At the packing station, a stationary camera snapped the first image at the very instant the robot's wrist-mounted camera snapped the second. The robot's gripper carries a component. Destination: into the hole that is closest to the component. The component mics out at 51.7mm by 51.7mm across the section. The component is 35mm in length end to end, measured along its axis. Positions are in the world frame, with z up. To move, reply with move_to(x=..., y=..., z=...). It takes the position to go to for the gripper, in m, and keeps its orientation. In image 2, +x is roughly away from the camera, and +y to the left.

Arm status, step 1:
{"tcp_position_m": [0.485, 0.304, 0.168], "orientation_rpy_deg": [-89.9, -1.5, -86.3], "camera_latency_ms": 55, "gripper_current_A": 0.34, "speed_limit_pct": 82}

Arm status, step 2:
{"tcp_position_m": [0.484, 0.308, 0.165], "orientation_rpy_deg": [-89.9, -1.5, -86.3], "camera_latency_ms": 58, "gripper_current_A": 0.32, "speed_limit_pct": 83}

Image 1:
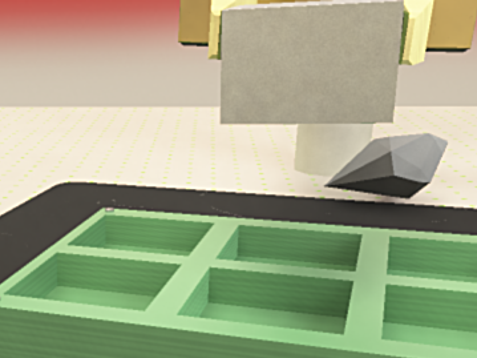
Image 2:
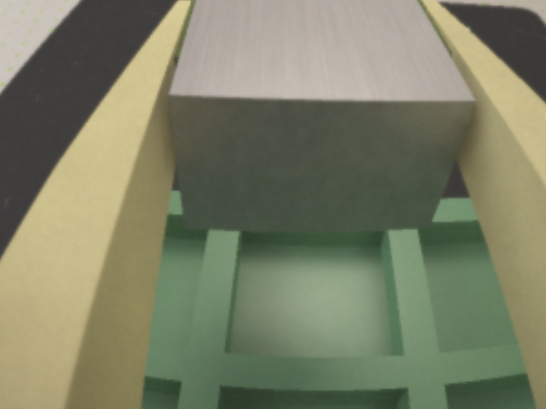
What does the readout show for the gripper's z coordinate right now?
0.165 m

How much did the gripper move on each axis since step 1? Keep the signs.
[-0.001, 0.004, -0.003]

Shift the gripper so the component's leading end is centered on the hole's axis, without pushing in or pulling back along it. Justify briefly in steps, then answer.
Now at [0.484, 0.308, 0.165]
Move by [0.002, -0.007, 0.000]
x: 0.484 + 0.002 = 0.486
y: 0.308 - 0.007 = 0.301
z: 0.165 + 0.000 = 0.165
Answer: move_to(x=0.486, y=0.301, z=0.165)
